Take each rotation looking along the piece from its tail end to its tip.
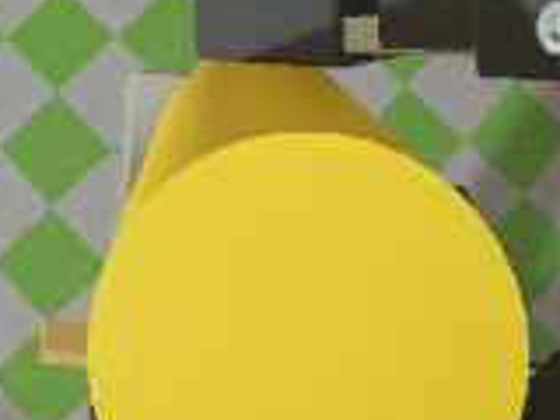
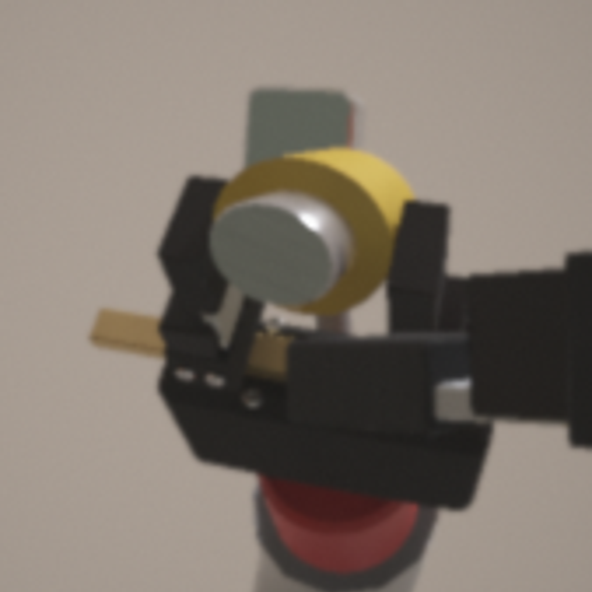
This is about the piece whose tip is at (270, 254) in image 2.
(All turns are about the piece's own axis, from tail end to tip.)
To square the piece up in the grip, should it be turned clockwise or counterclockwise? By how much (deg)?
15° clockwise
